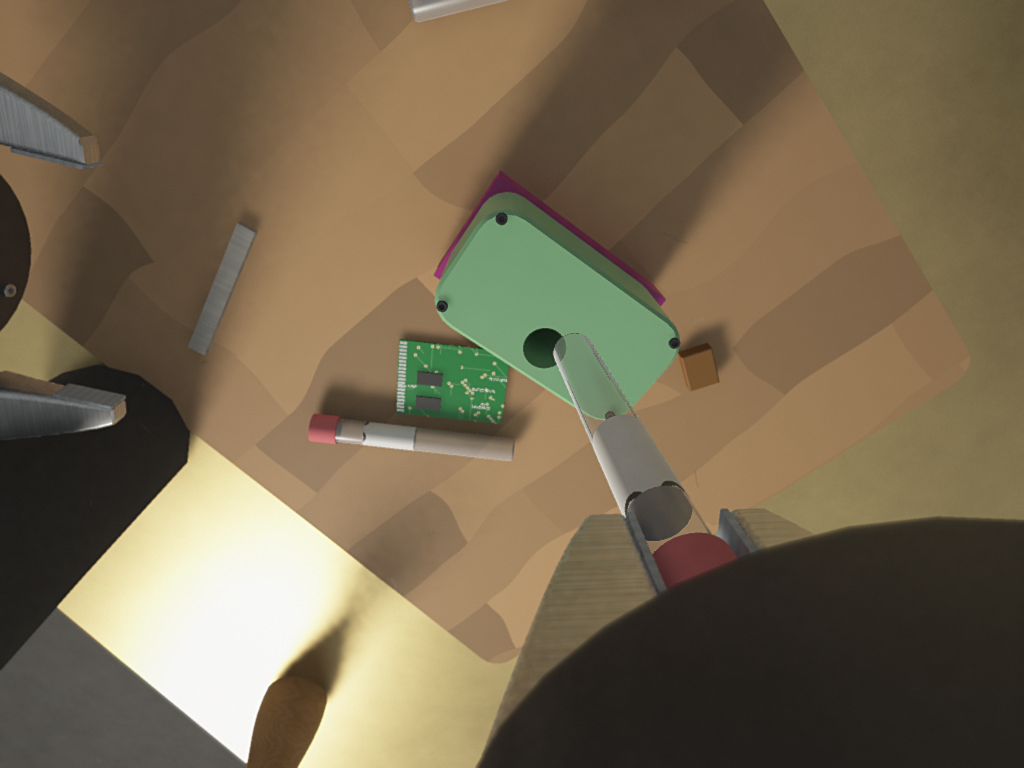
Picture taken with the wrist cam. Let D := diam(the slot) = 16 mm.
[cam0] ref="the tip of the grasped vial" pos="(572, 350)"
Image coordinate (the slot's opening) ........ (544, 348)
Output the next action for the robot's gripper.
Swing the grasped vial's back end 5.4° to the left, pivoting on its tip. Move the grasped vial 9.0 mm to the left and 12.1 mm away from the viewer. Then guide it straight in.
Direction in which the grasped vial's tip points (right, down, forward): [-0.10, -0.42, 0.90]
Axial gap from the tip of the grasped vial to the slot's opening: 36.8 mm
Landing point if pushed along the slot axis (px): (562, 312)
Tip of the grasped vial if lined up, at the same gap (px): (551, 391)
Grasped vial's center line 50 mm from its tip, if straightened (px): (595, 433)
